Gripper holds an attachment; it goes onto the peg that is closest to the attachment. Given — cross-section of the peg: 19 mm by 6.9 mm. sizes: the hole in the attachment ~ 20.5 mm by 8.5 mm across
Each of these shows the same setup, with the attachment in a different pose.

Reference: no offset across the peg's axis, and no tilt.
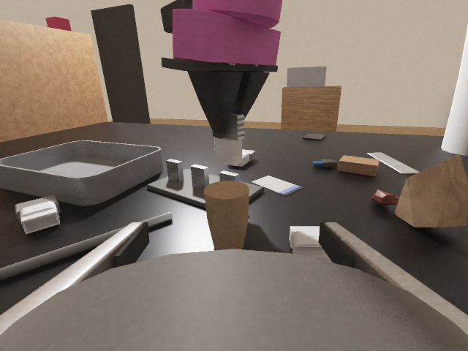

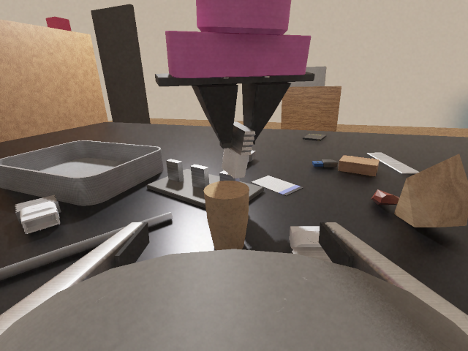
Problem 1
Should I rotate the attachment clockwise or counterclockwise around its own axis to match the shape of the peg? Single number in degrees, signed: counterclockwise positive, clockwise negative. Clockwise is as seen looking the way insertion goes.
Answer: 23
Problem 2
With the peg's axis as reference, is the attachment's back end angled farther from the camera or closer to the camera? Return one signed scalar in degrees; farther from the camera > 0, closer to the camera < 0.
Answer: -5
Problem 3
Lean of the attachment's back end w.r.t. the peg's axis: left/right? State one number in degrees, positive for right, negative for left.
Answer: 10
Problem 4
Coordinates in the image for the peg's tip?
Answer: (229, 173)

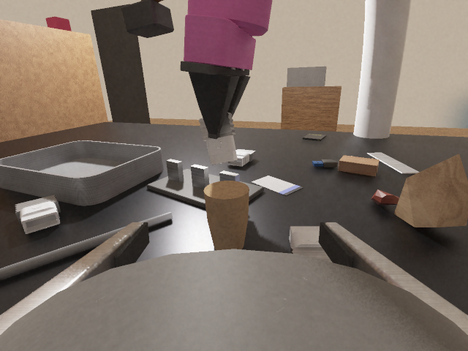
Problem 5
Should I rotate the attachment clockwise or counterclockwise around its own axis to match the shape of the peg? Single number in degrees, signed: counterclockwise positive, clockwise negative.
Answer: -20
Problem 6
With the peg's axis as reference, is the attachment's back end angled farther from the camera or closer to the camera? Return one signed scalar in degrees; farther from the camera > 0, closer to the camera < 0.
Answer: 14
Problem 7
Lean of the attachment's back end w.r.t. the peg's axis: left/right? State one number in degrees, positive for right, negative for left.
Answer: -9
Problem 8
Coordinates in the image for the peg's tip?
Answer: (229, 173)

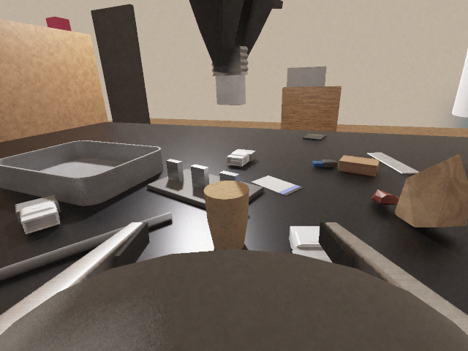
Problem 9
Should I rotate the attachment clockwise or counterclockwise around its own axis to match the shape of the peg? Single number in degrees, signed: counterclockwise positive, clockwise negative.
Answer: 0
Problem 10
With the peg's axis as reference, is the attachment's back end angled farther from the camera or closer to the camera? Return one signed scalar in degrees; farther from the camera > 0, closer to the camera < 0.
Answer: -1
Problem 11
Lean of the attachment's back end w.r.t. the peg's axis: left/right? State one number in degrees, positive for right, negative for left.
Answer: -1
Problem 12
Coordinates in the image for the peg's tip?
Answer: (229, 173)

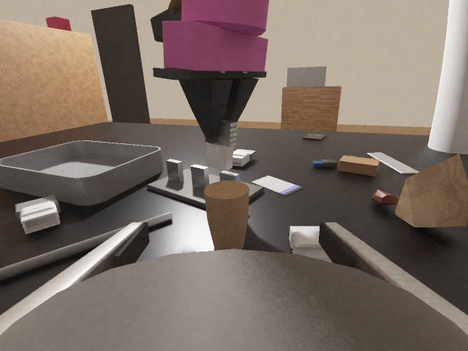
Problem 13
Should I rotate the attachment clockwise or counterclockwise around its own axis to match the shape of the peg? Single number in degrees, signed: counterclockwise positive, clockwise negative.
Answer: -2
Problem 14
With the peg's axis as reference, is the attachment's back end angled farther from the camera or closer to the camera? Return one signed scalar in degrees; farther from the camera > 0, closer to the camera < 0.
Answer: -3
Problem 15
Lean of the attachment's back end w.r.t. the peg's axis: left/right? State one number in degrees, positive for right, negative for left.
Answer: 4
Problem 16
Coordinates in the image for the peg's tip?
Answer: (229, 173)

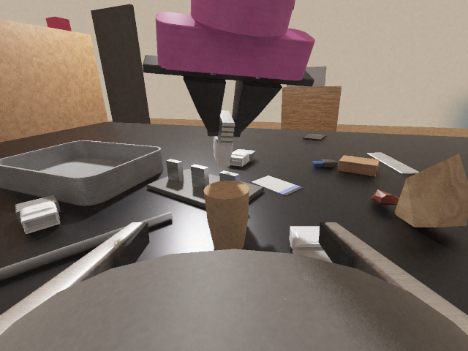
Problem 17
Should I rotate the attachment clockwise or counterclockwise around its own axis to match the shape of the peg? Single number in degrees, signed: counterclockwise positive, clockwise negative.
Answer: 43
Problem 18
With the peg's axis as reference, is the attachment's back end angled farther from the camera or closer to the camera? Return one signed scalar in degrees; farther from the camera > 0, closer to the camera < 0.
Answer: -14
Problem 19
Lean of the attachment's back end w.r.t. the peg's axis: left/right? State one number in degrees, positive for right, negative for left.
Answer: 8
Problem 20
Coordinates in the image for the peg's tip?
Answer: (229, 173)

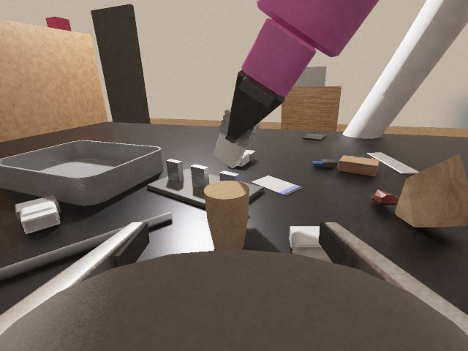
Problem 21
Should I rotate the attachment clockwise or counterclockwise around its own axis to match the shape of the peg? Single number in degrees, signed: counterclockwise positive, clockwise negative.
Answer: -3
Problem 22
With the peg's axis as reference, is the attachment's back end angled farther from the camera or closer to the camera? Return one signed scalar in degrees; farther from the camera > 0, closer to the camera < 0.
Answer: -16
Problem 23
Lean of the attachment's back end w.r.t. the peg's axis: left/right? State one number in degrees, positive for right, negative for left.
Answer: 21
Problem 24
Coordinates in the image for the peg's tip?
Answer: (229, 173)

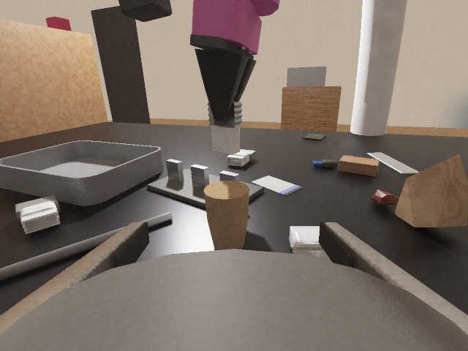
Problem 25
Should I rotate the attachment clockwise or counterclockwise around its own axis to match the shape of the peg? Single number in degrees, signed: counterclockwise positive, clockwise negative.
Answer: 2
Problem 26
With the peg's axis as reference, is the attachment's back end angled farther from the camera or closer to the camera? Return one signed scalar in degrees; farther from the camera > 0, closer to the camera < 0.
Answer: 0
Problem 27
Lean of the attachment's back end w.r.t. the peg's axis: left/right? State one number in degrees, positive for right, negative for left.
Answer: 0
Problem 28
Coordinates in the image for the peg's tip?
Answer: (229, 173)
